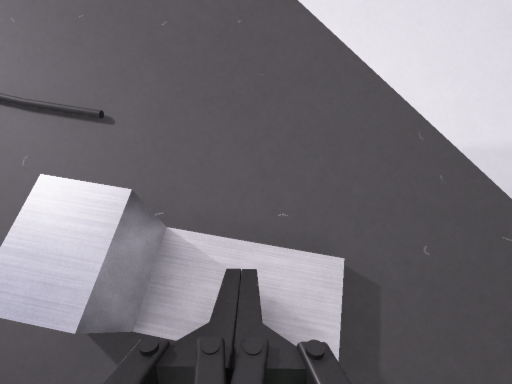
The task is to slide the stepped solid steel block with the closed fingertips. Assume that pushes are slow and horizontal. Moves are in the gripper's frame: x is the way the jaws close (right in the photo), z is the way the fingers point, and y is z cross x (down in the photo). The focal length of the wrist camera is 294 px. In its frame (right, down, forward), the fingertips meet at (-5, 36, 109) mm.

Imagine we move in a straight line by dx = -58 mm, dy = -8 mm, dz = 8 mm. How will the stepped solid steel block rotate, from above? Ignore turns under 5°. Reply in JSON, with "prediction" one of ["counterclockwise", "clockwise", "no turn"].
{"prediction": "no turn"}

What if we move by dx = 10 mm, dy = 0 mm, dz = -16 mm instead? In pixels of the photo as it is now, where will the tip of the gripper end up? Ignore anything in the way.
(269, 322)

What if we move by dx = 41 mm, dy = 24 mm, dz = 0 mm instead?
(345, 339)

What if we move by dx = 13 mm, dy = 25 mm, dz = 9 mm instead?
(274, 323)

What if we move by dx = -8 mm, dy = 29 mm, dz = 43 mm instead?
(233, 278)

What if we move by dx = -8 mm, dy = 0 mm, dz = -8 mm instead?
(217, 303)

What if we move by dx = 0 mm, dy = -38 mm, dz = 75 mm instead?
(249, 145)

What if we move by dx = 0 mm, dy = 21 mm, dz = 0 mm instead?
(242, 331)
